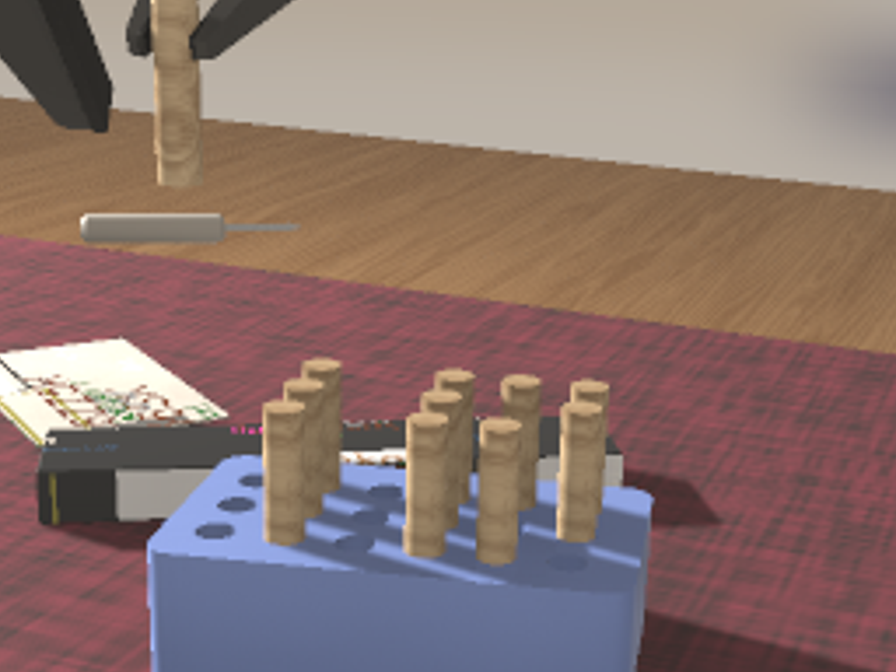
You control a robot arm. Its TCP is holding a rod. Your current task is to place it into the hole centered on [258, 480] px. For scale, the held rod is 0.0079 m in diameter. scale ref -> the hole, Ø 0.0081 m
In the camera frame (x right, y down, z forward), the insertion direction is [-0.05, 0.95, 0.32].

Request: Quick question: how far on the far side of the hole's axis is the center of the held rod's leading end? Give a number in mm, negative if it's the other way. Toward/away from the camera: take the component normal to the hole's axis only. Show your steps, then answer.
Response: Lower end at (180, 182), hole at (258, 480)
Gap along the axis ≈ 69.6 mm
Pushed straight in, it lands at (191, 542)
Its miss has a component of 59.3 px towards the camera
Scale that way ≈ 1.89 px/mm
Offset = 59.3 / 1.89 = 31.4 mm
=> -31.4
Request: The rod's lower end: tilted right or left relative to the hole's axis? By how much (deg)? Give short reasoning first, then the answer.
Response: Lower end at (180, 182)
30 mm back along its center line: (175, 9)
If it were straight, that would be at (175, 9)
The difference has a component of 0.0 px left
At about 6.0 px/mm, that's 0.0 / 6.0 = 0.0 mm
Its tail end leans asin(0.0 / 30) = 0° that way
=> 0°
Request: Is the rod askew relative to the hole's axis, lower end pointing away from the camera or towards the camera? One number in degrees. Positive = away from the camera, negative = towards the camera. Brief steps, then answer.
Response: If it were straight, the rod would be seen about 79° from end-on
It's seen about 79° from end-on
Its tail end leans 79 - 79 = 0°
=> 0
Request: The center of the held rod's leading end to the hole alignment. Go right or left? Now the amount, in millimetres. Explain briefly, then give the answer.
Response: Lower end at (180, 182), hole at (258, 480)
Gap along the axis ≈ 69.6 mm
Pushed straight in, it lands at (191, 542)
Its miss has a component of 68.0 px left
Scale that way ≈ 5.09 px/mm
Offset = 68.0 / 5.09 = 13.4 mm
=> 13.4 mm right
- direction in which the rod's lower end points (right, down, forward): [-0.05, 0.95, 0.32]
